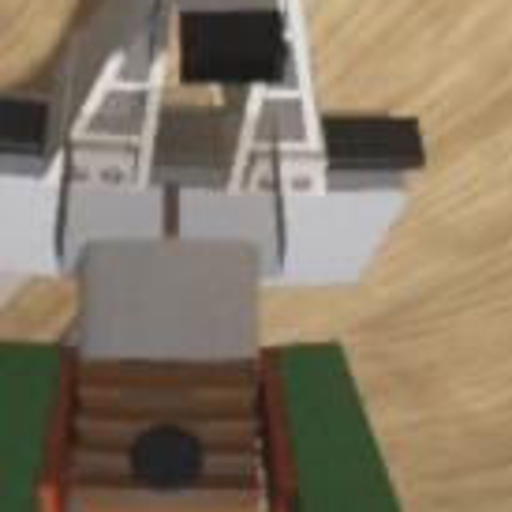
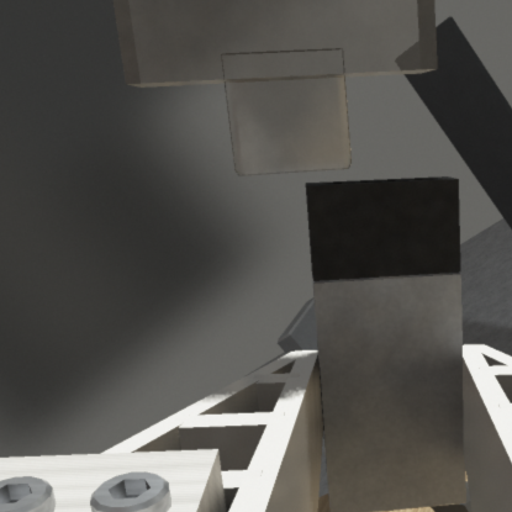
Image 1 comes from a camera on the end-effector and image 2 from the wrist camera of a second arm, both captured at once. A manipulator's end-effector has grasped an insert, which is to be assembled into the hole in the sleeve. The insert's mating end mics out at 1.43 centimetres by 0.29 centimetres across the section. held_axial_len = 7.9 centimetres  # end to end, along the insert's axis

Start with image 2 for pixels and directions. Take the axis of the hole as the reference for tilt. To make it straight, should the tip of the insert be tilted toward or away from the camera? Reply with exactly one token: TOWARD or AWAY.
TOWARD
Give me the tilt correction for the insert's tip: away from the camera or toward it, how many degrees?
Toward the camera, 2°
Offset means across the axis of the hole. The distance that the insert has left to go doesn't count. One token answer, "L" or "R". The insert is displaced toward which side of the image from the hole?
L
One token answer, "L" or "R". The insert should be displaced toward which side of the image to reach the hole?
R
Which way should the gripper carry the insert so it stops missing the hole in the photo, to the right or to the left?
It should carry it to the right.
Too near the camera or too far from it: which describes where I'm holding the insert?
Too near the camera.
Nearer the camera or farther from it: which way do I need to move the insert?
Farther from it.
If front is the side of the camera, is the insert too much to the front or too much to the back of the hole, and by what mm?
Too much to the front, 3.9 mm.
